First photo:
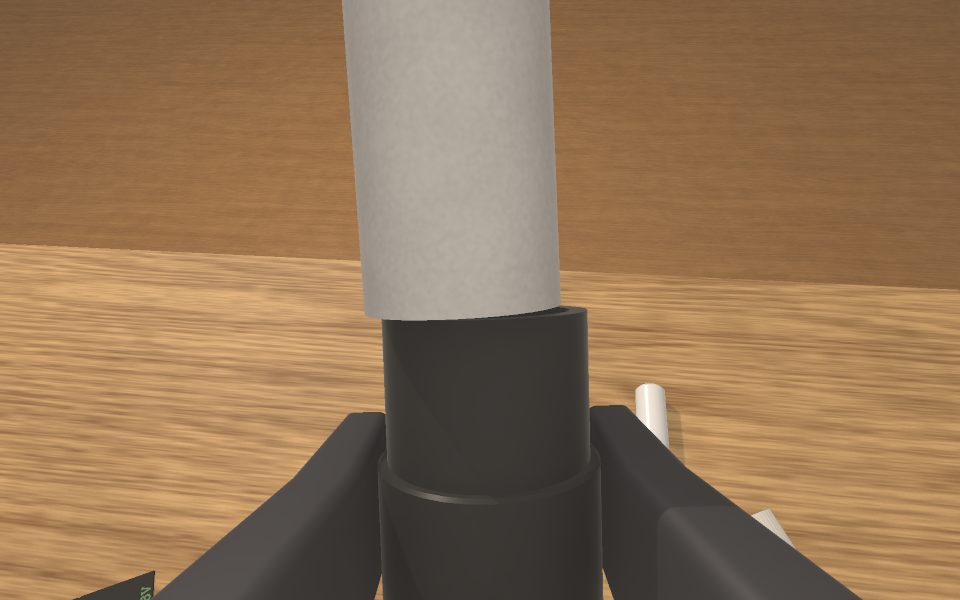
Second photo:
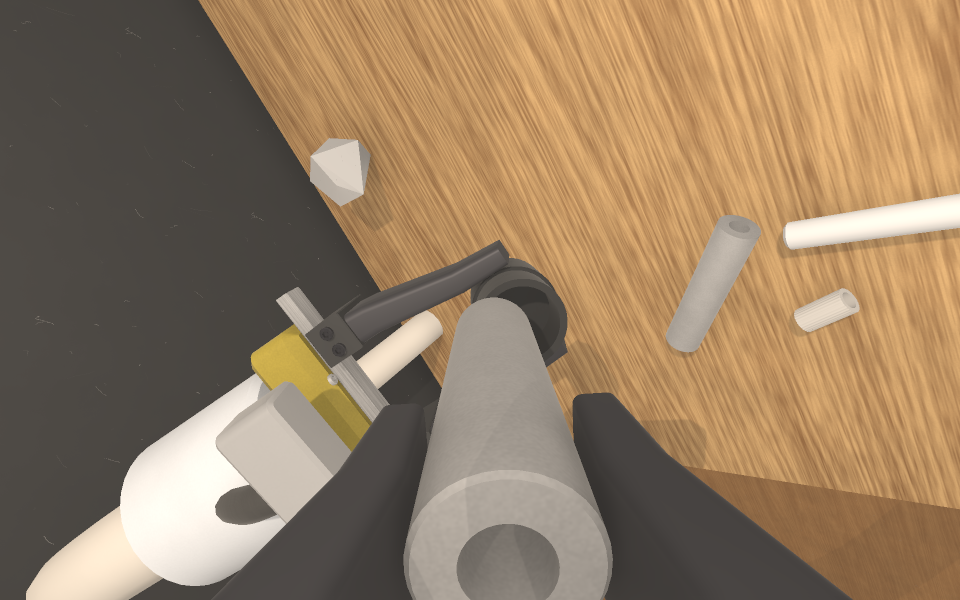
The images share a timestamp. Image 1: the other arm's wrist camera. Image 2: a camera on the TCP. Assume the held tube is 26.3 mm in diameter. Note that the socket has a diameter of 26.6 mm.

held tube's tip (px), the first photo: (463, 307)
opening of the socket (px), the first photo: (484, 311)
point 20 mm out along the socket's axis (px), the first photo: (480, 183)
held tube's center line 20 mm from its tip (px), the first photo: (455, 157)
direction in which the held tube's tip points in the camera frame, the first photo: [0.05, 1.00, 0.08]
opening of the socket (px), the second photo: (522, 323)
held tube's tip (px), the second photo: (493, 334)
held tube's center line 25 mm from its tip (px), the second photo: (494, 356)
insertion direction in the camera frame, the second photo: [-0.03, -0.19, 0.98]
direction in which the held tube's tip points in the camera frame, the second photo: [0.01, -0.19, 0.98]
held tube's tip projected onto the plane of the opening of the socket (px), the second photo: (493, 333)
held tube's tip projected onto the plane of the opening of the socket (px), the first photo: (463, 317)
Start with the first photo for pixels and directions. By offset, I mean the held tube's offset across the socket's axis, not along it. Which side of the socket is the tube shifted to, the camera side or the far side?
The camera side, 10.3 mm.
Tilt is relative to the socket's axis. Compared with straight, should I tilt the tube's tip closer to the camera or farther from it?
Closer to the camera.
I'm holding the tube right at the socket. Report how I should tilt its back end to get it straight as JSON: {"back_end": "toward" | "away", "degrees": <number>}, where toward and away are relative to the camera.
{"back_end": "away", "degrees": 2}
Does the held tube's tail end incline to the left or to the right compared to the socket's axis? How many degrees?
1° left
